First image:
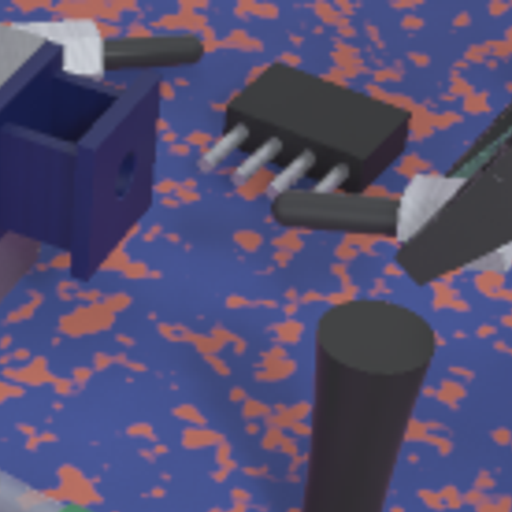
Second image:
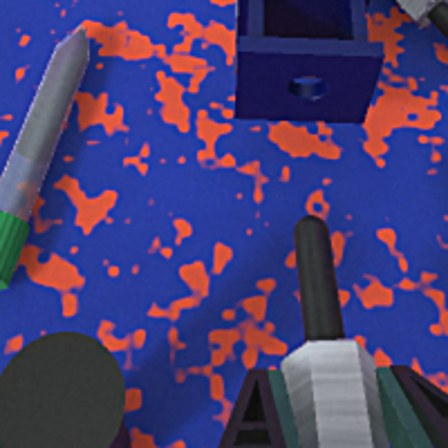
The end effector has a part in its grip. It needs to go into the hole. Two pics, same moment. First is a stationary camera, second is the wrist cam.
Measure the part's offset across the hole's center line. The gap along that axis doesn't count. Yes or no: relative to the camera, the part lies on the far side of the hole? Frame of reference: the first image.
No
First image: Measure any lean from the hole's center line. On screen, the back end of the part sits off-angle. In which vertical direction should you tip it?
Down
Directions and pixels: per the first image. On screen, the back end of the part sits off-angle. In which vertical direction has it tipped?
Up
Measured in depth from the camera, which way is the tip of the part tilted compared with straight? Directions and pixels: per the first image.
Away from the camera
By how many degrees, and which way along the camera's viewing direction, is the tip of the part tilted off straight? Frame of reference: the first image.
4° away from the camera
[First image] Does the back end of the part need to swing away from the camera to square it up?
Yes
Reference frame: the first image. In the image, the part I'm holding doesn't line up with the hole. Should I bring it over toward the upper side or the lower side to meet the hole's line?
lower
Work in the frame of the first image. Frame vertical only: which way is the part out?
Toward the top
